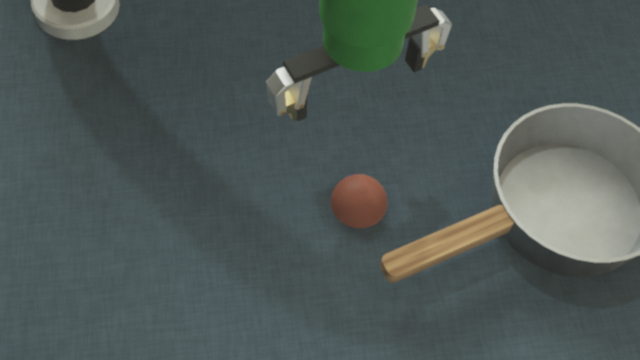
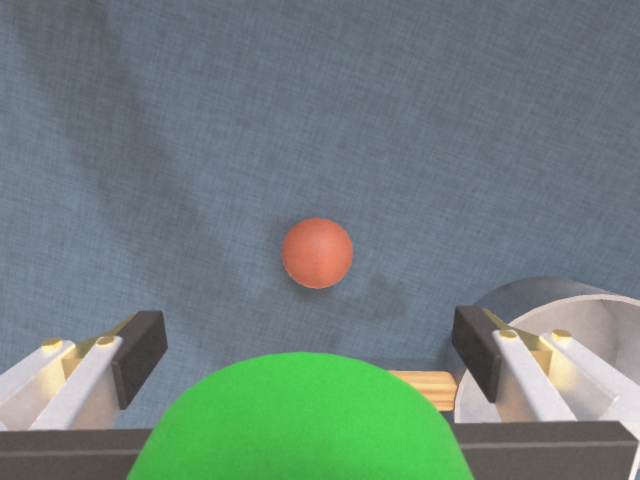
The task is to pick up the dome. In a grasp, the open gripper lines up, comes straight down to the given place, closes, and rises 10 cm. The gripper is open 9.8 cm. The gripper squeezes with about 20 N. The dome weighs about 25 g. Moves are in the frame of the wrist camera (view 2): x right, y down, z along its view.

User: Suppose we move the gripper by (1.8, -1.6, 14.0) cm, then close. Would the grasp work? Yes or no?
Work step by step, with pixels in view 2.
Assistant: Open fingertips: (272, 261) and (408, 258)
Their height above the table: 1.7 cm
Way in: clear.
The fingers overlap it by 1.1 cm from their tips.
They meet a corner or a slope.
That's too steep for friction to hold.
Answer: No

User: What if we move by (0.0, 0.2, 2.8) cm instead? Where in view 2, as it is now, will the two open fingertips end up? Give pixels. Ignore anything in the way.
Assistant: (193, 319) and (428, 315)

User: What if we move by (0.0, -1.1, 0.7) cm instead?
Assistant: (174, 295) and (445, 291)

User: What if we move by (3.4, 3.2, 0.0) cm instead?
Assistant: (265, 424) and (552, 419)
